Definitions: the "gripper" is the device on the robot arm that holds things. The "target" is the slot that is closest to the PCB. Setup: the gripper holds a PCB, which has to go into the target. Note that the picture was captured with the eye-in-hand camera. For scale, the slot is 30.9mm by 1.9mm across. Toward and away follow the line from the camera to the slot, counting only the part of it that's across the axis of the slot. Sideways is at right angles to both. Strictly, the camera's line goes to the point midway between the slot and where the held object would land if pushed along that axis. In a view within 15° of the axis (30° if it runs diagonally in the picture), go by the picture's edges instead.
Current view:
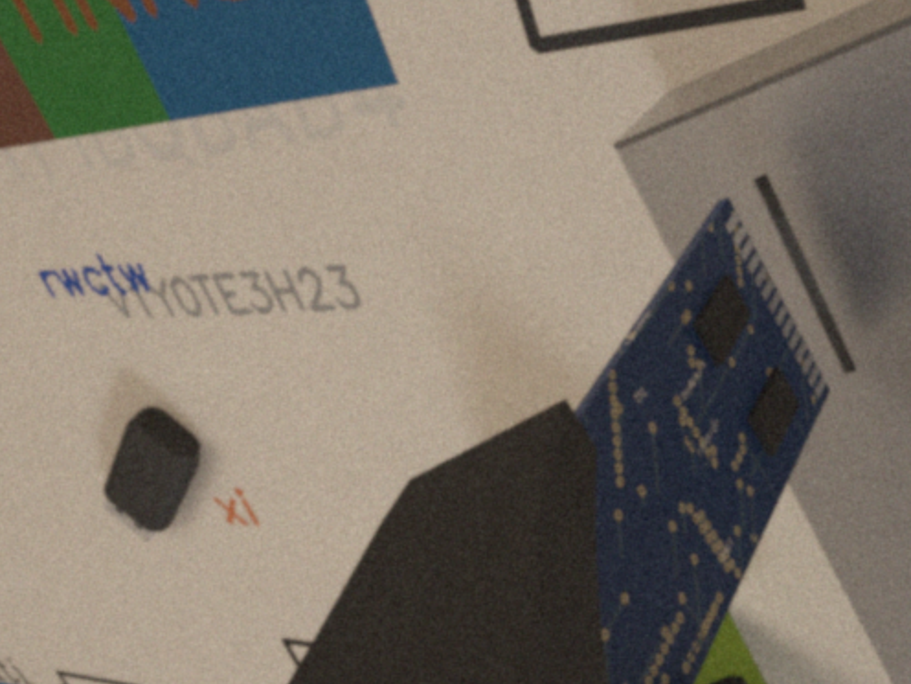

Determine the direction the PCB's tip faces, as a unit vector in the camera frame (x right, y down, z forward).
[0.38, -0.67, 0.64]
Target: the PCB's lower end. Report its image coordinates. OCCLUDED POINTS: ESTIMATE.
(777, 298)
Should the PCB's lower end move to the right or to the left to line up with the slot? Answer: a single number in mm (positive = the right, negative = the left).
1.9
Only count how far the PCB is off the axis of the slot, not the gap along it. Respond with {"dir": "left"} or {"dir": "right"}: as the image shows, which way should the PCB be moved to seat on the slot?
{"dir": "right"}
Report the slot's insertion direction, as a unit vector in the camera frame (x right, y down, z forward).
[0.41, -0.62, 0.67]
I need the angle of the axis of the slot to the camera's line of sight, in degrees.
33.6
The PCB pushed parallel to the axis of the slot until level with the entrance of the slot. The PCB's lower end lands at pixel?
(800, 264)
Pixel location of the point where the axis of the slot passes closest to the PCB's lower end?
(783, 314)
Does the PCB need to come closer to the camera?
No.
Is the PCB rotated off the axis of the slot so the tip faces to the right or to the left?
Left
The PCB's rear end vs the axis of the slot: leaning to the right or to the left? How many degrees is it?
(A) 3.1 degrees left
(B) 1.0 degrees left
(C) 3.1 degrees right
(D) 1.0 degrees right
C
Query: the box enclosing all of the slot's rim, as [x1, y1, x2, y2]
[753, 175, 856, 374]
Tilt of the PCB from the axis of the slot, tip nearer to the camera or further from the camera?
Nearer
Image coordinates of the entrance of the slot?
(807, 279)
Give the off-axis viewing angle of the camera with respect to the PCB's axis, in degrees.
37.6
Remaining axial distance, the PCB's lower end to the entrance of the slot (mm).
9.8 mm
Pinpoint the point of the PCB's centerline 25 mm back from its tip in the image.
(712, 415)
